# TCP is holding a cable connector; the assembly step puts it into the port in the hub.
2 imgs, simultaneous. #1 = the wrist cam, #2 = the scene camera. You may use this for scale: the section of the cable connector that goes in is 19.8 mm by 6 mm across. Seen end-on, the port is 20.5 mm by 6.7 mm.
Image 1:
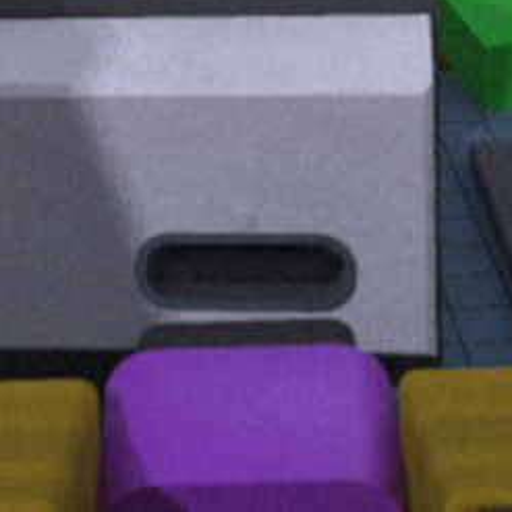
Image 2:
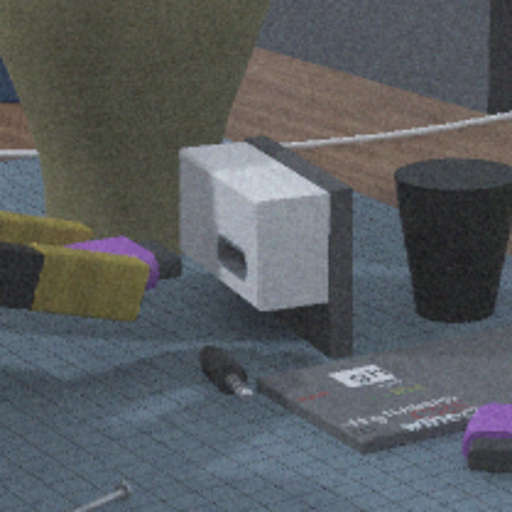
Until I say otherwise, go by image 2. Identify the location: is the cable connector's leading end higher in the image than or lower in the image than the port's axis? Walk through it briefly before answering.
Leading end at [166, 258], port at [231, 257]
Gap along the axis ≈ 18.4 mm
Pushed straight in, it lands at [234, 249]
Its miss has a component of 7.4 px up in the image
Scale that way ≈ 3.7 px/mm
Offset = 7.4 / 3.7 = 2.0 mm
Answer: Higher

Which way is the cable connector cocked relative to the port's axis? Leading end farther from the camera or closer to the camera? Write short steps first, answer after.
If it were straight, the cable connector would be seen about 72° from end-on
It's seen about 66° from end-on
Its tail end leans 72 - 66 = 6° closer to the camera, so its leading end points farther from the camera
Answer: Farther

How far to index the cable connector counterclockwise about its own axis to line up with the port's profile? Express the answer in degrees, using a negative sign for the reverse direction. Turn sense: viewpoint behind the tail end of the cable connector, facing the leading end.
1

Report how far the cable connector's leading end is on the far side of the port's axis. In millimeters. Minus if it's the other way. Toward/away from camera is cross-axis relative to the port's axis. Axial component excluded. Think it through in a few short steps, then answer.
Image 2: leading end at [166, 258], port at [231, 257]
Image 1: leading end at [246, 347], port at [245, 272]
Let g be the gap along the axis, d the offset away from image 2's camera, and s the offset downward in image 2
s ≈ -2.0 mm
In image 2 it looks 16.6 mm out along the axis: 0.94 g + 0.33 d = 16.6
In image 1 it looks 1.3 mm across the axis (right is positive): -0.87 d + 0.49 s = 1.3
Solving: g = 18.6 mm, d = -2.6 mm
Answer: -2.6

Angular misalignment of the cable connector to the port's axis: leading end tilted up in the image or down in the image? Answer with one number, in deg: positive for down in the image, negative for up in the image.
-2

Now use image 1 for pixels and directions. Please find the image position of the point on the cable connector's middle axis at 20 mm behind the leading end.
[250, 484]

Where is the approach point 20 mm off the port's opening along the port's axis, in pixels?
[225, 383]

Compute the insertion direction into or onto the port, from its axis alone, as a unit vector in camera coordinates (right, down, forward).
[0.12, -0.31, 0.94]

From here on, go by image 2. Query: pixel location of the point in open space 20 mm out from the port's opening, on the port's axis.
[158, 266]

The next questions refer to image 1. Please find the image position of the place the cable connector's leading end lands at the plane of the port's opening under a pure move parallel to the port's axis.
[262, 248]
